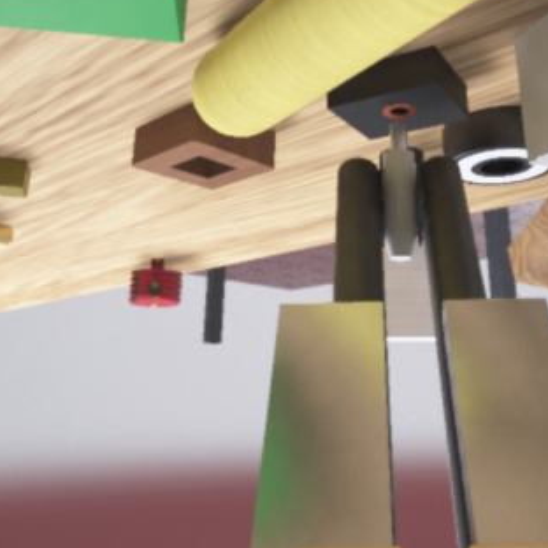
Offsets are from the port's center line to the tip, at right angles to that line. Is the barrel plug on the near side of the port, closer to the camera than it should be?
No

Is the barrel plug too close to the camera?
No.
